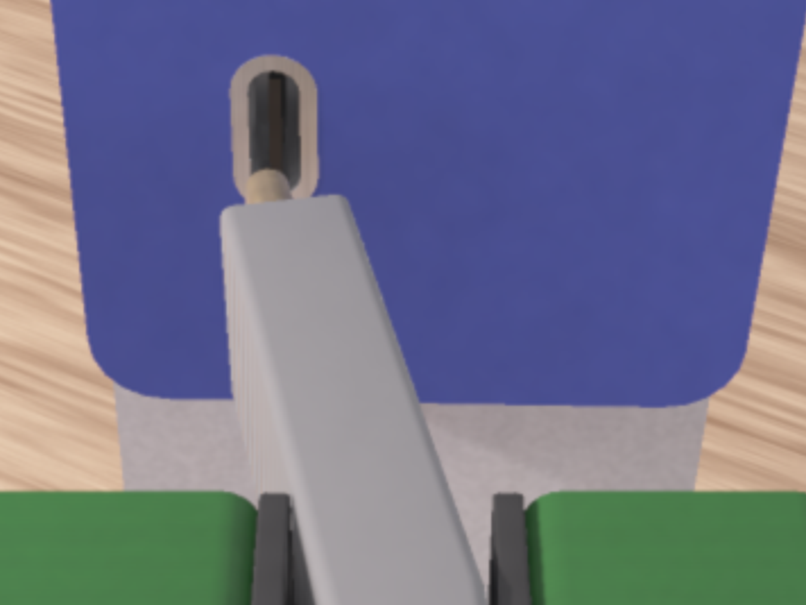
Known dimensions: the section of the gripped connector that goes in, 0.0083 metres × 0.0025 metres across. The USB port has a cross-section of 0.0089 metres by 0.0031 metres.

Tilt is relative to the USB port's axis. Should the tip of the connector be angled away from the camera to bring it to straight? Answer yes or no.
no

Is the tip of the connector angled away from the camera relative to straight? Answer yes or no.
yes

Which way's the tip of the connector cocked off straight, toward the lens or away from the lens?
Away

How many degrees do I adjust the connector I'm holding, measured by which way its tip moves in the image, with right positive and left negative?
11°

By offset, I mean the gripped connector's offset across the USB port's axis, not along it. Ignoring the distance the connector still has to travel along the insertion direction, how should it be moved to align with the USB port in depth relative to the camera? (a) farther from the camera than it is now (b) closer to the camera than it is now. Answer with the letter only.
b

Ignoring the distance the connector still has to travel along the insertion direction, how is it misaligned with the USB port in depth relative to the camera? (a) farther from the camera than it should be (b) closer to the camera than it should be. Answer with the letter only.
a

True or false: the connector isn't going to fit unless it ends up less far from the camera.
True
